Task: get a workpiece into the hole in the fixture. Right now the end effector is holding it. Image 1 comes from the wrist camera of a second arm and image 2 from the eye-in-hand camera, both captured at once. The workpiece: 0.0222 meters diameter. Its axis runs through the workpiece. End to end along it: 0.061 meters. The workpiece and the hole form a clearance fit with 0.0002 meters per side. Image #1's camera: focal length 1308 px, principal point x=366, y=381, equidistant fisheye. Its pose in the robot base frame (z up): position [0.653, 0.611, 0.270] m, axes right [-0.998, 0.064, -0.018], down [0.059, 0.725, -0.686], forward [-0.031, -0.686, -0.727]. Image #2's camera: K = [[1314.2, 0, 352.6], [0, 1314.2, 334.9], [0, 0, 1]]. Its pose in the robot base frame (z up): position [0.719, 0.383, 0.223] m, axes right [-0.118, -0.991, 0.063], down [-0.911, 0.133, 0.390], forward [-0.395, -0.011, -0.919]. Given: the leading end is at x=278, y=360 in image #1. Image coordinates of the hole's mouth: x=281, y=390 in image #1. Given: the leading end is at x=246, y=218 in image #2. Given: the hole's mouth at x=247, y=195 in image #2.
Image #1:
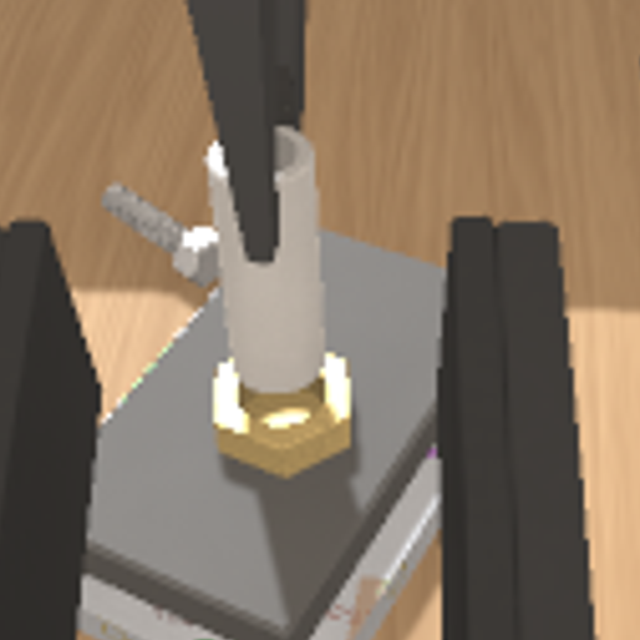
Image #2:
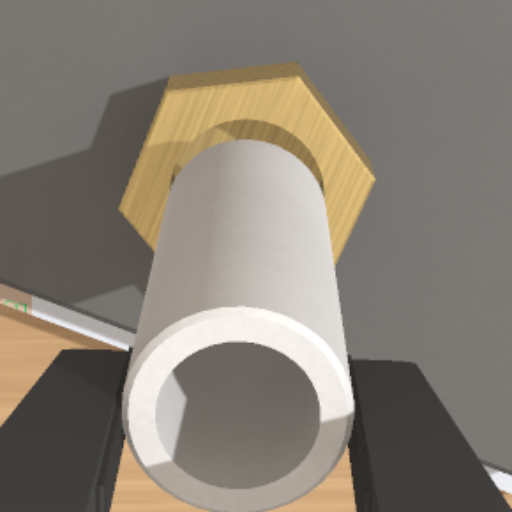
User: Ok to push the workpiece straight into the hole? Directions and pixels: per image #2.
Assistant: Yes. It's lined up and straight, so slide it straight in.
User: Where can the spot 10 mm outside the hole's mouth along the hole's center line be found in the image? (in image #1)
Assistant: x=278, y=362
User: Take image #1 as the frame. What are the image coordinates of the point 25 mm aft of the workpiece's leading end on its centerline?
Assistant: x=271, y=282
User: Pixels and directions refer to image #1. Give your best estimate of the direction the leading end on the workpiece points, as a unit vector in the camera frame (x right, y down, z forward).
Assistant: [0.02, 0.69, 0.73]
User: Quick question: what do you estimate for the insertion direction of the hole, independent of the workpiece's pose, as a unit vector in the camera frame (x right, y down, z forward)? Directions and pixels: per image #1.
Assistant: [0.02, 0.69, 0.73]
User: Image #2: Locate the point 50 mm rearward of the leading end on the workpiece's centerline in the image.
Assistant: x=240, y=367
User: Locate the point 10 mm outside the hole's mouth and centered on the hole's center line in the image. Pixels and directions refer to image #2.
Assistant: x=246, y=216
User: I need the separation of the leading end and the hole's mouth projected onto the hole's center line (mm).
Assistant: 11 mm
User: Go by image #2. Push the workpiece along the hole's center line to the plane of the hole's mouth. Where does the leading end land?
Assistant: x=247, y=195
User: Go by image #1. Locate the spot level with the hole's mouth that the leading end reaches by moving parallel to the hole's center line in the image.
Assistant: x=281, y=390
